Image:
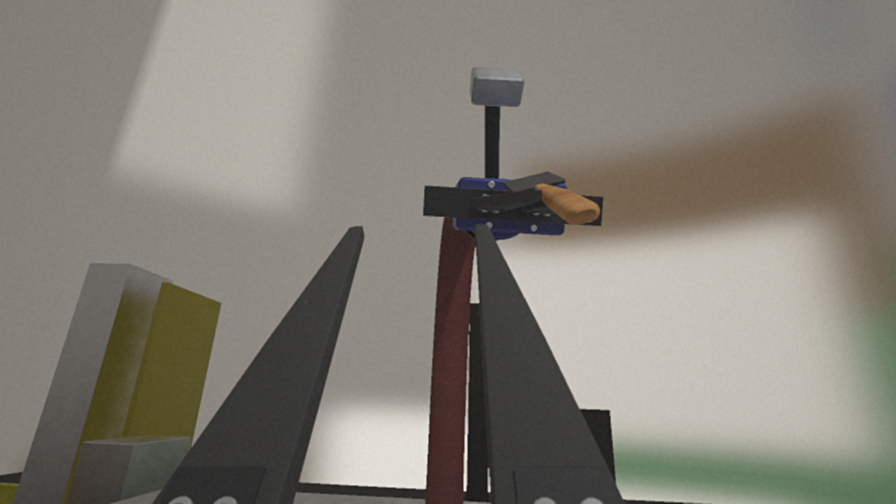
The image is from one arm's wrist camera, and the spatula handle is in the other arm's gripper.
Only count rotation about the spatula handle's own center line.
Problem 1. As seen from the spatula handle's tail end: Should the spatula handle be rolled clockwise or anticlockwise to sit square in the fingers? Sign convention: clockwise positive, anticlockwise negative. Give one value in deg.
-17
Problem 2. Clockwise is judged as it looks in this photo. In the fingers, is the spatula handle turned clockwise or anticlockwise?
anticlockwise
